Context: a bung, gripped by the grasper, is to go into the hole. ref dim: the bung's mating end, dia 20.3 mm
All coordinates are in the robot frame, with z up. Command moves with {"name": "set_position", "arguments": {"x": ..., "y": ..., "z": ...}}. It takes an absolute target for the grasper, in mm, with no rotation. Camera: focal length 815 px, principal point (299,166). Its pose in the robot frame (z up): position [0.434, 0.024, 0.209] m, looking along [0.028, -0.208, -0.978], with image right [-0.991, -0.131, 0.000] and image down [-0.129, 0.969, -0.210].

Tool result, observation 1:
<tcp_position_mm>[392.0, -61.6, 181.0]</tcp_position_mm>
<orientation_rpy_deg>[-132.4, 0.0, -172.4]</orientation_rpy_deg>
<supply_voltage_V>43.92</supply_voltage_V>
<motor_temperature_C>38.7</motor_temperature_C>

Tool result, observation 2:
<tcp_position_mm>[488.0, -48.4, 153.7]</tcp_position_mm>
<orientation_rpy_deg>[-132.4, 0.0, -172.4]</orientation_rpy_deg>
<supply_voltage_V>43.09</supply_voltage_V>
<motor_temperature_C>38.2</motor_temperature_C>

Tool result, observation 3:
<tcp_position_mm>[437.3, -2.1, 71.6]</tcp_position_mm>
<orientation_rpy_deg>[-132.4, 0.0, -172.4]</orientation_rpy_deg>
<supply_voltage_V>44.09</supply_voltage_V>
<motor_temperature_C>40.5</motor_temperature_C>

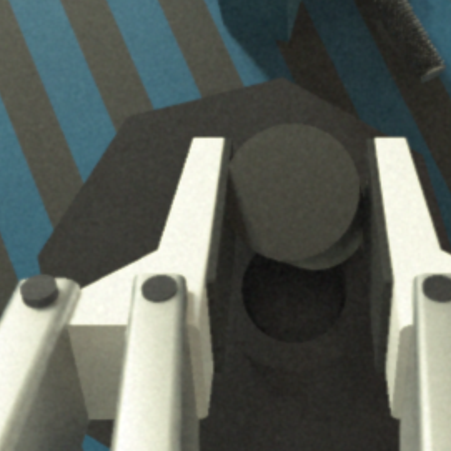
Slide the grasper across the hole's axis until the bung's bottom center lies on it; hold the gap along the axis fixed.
{"name": "set_position", "arguments": {"x": 439.7, "y": 11.0, "z": 71.6}}

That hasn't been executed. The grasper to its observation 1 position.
{"name": "set_position", "arguments": {"x": 392.0, "y": -61.6, "z": 181.0}}
